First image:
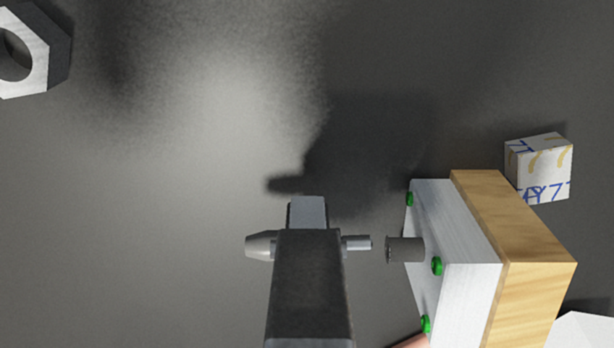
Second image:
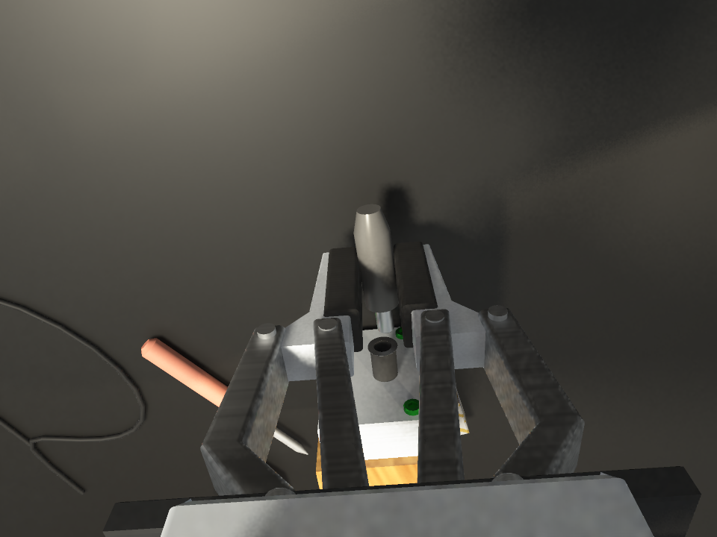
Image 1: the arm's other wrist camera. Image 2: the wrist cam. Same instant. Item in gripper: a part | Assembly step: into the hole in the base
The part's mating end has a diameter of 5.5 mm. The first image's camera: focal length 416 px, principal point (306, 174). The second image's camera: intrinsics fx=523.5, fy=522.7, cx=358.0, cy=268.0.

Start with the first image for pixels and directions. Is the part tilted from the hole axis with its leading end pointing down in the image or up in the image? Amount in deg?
2° up

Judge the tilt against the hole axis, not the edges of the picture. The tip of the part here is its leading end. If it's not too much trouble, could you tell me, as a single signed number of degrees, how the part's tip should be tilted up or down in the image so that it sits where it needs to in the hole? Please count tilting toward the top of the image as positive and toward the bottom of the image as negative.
-2°

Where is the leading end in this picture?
(372, 242)

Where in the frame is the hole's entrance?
(387, 249)

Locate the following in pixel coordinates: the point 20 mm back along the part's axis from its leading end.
(314, 244)

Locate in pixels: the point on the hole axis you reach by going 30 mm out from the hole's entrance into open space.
(300, 249)

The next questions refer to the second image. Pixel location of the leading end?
(386, 329)

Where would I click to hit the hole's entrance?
(382, 346)

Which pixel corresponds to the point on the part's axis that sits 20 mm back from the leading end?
(378, 279)

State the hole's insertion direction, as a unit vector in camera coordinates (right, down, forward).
[0.10, 0.86, 0.51]

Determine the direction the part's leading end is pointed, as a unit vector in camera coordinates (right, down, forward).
[0.14, 0.85, 0.50]

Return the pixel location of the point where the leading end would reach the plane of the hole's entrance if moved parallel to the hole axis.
(387, 342)

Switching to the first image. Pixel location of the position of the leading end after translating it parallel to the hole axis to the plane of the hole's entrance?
(386, 242)

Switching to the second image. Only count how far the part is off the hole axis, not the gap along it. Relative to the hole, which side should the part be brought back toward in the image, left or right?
Left

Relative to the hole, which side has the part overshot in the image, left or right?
Right
